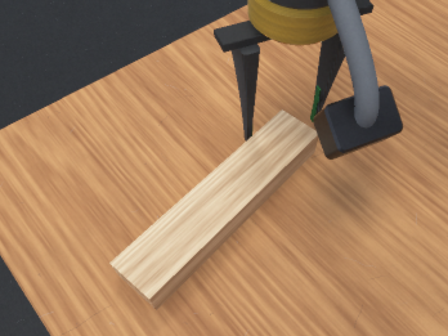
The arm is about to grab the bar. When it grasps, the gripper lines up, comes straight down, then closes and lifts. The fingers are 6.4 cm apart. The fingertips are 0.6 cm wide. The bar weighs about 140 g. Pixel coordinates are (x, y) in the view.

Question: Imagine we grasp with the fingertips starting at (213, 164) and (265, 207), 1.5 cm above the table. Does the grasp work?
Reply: Yes
